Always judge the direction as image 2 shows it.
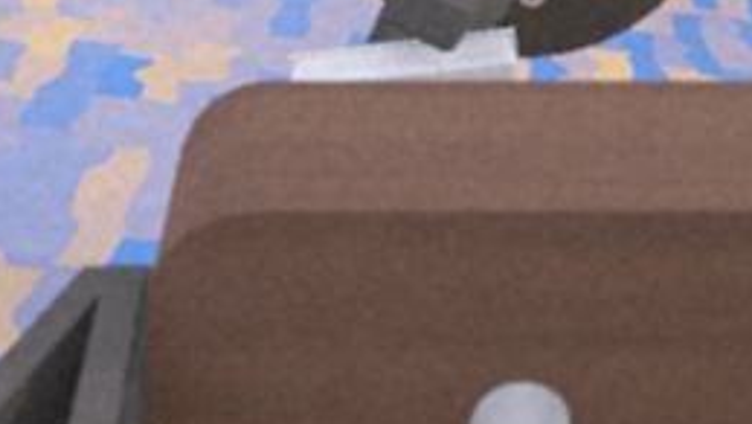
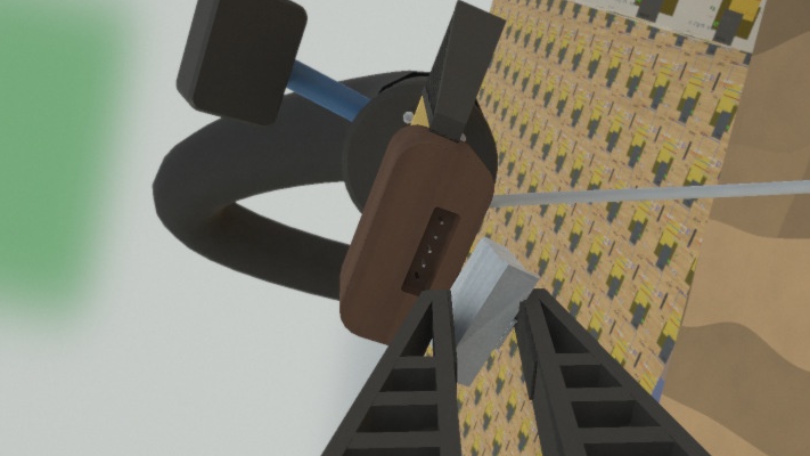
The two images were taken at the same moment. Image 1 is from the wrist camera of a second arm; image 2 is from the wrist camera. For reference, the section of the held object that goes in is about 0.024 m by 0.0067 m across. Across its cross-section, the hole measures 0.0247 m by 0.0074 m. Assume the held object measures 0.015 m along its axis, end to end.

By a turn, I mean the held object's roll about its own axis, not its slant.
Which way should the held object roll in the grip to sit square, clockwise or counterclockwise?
counterclockwise

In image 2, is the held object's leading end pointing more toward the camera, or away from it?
away

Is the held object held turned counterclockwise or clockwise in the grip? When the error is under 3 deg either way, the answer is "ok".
clockwise
